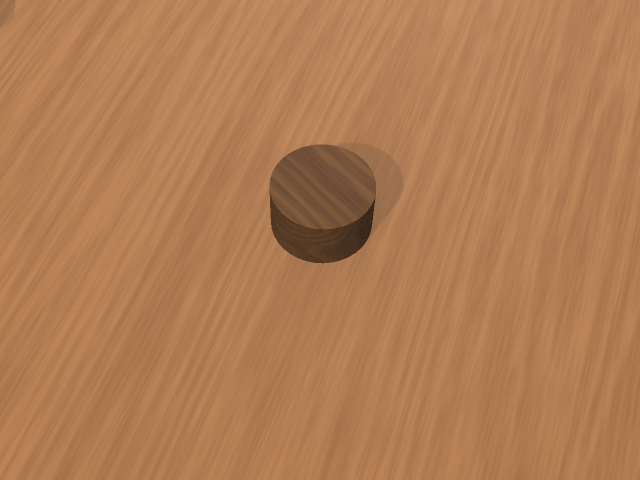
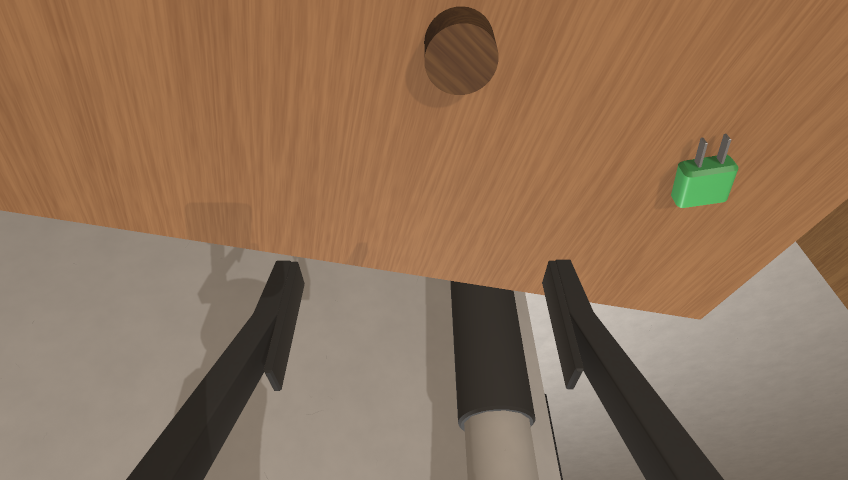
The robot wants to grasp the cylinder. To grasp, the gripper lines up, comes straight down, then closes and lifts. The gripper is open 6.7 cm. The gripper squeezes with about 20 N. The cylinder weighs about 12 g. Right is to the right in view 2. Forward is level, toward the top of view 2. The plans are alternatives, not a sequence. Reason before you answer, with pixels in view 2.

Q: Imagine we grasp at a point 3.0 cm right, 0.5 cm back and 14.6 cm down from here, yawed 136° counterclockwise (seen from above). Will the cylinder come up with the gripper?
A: Open fingertips: (435, 1) and (523, 93)
Their height above the table: 0.7 cm
Way in: clear.
The fingers overlap it by 1.3 cm from their tips.
Width at the pads: 3.3 cm
Once gripped, the pads press on it about 15° from head-on.
Weight: about 12 g
Center of mass: (460, 51), 0.7 cm horizontally from the middle of where it's gripped
The pads can hold that.
Answer: Yes.

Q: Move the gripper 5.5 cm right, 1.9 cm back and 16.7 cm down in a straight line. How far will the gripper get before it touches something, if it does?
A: Path of the gripper's tip: (423, 271) to (522, 59)
Height above the table: 15.4 cm to -1.3 cm
After 14.2 cm, a finger hits the cylinder at (441, 74).
Answer: About 14.2 cm

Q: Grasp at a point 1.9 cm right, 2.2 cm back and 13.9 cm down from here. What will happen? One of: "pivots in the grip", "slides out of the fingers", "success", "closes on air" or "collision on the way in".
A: Open fingertips: (393, 92) and (523, 91)
Their height above the table: 1.5 cm
Way in: clear.
The fingers overlap it by 0.5 cm from their tips.
They meet a corner or a slope.
That's too steep for friction to hold.
Answer: slides out of the fingers
